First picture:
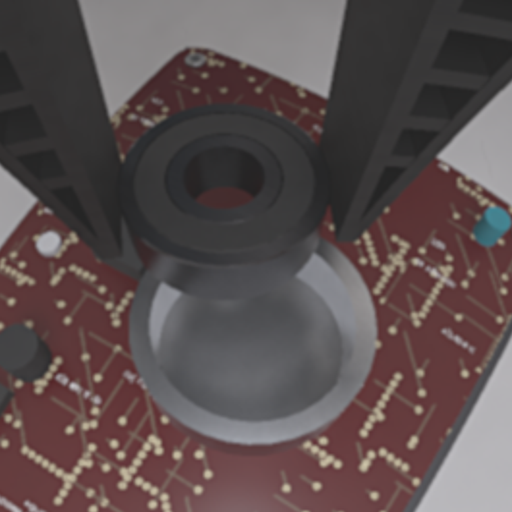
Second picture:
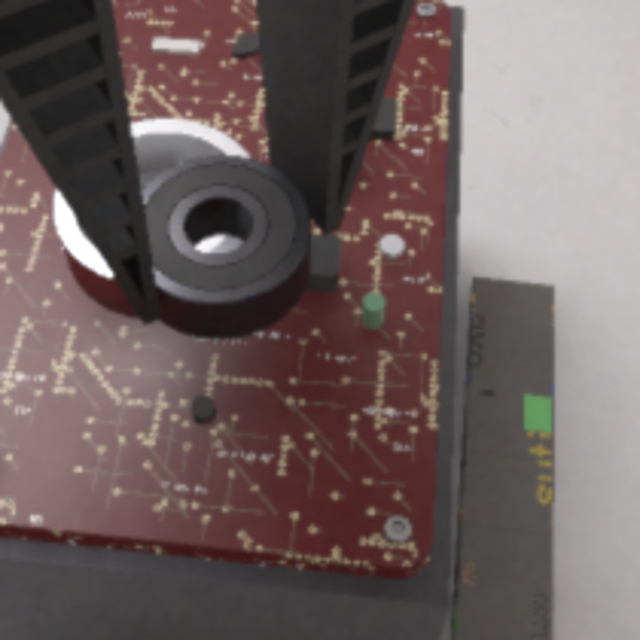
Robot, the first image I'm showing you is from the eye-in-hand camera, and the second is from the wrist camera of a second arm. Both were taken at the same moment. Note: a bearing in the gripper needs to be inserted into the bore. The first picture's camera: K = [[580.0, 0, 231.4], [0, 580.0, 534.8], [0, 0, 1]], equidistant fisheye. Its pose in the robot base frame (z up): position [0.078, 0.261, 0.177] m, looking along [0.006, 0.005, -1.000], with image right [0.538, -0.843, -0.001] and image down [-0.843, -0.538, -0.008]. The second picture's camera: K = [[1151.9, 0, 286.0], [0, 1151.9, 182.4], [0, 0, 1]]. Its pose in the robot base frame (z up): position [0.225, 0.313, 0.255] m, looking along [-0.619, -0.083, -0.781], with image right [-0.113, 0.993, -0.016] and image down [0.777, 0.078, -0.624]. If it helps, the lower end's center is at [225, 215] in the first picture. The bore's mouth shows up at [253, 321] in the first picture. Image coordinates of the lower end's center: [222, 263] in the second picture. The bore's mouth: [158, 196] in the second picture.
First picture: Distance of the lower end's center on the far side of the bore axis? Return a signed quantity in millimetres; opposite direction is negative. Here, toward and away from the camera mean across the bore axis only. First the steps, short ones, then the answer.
The first picture: lower end at [225, 215], bore at [253, 321]
The second picture: lower end at [222, 263], bore at [158, 196]
Let g be the gap along the axis, d the offset away from the first picture's camera, and s the offset to the right in the first picture
s ≈ -4.5 mm
In the first picture it looks 16.4 mm out along the axis: 0.37 g + 0.93 d + 0.07 s = 16.4
In the second picture it looks -12.7 mm out along the axis: 0.62 g - 0.76 d - 0.18 s = -12.7
Solving: g = 0.2 mm, d = 17.9 mm
So: 17.9

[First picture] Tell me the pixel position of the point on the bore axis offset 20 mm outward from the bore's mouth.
[259, 257]

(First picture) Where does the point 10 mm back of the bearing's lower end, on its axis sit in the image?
[224, 179]

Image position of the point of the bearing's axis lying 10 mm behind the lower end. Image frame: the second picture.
[218, 227]

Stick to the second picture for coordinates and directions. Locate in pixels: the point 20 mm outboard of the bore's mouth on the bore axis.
[145, 119]

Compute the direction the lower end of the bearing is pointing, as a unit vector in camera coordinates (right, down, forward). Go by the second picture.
[0.01, 0.63, 0.78]

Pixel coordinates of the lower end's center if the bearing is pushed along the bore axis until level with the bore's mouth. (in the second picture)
[222, 264]

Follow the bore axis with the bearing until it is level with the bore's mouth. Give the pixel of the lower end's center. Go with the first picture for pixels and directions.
[225, 216]

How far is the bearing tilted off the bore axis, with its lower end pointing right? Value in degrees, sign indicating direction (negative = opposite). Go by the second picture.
0
